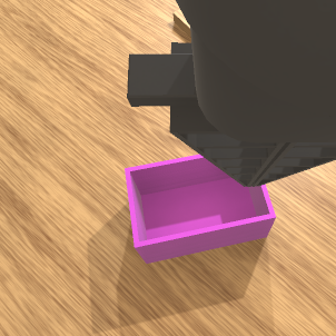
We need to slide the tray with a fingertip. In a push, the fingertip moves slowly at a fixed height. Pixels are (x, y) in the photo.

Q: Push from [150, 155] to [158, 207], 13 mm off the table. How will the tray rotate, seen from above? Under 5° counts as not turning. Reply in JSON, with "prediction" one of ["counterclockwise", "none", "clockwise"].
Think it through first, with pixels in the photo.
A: In the photo, it goes mostly down.
The center of mass is at [199, 206].
The push's line passes left of the center of mass.
Pushing down, left of the center of mass, turns it counterclockwise.
Answer: {"prediction": "counterclockwise"}
